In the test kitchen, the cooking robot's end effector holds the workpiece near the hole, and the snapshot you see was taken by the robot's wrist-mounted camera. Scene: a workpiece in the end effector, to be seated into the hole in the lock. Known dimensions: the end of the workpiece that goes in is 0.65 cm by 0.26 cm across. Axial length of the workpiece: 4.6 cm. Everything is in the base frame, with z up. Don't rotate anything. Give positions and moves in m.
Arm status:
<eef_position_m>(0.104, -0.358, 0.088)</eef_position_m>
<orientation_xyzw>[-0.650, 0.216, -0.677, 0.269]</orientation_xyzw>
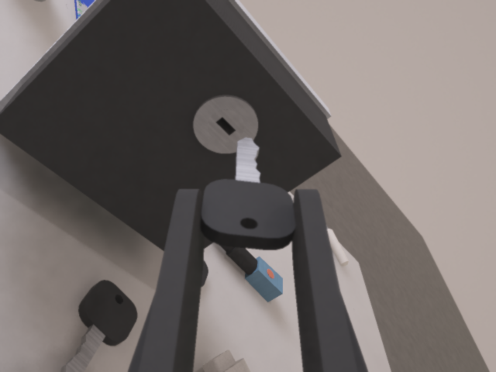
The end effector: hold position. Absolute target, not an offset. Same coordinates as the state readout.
(0.104, -0.358, 0.088)
